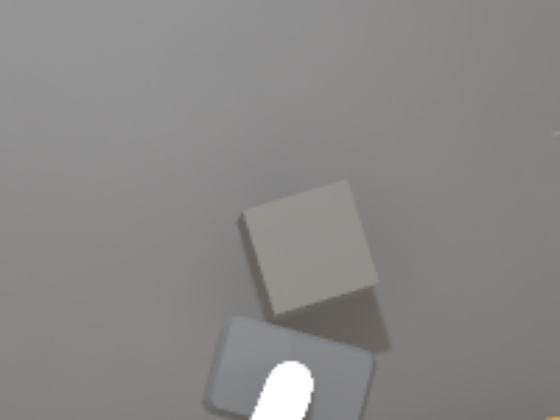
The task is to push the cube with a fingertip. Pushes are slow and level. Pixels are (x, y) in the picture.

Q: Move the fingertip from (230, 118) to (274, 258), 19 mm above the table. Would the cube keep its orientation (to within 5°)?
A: No
